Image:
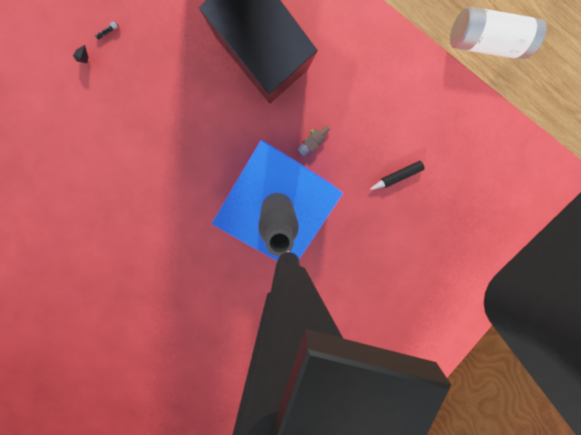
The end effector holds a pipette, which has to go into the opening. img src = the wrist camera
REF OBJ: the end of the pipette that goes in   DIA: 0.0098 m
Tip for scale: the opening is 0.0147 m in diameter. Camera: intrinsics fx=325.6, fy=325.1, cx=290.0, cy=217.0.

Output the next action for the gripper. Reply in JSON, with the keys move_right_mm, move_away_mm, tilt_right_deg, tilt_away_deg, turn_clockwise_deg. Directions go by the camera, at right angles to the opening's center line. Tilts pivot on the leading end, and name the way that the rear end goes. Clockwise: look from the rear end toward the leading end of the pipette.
{"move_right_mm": -5.5, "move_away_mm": -4.2, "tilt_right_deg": 2, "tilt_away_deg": 0, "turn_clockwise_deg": 0}
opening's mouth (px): [279, 243]
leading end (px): [288, 252]
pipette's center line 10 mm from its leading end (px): [288, 257]
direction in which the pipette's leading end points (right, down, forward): [-0.01, -0.24, 0.97]
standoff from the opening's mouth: 10.6 mm
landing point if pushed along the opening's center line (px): [287, 247]
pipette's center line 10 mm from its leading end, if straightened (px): [289, 257]
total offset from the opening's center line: 6.9 mm
